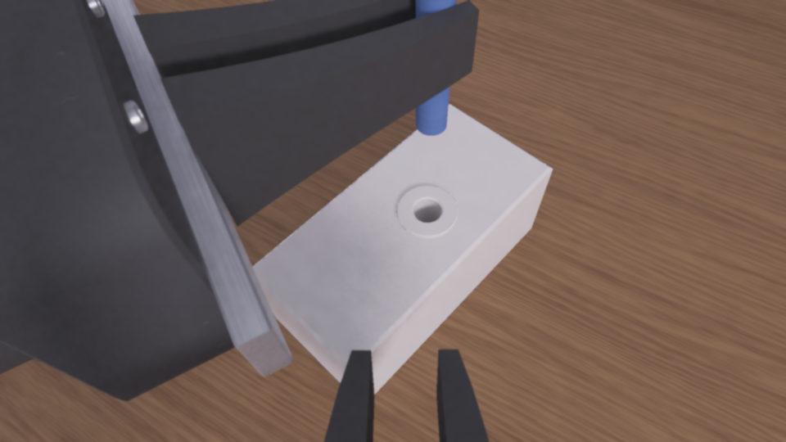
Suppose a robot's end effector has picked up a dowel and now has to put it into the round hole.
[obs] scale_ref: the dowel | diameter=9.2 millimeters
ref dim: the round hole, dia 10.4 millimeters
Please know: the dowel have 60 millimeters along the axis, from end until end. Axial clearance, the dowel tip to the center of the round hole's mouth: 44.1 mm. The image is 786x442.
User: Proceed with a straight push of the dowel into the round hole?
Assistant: Yes. It's lined up and straight, so guide it straight in.
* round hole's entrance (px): (427, 209)
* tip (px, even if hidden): (431, 127)
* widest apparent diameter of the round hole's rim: 28 px
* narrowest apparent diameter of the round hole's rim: 24 px
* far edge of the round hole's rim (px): (428, 198)
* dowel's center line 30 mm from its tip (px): (434, 43)
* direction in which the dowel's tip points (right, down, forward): [0.04, 0.53, 0.85]
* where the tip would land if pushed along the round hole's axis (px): (428, 209)
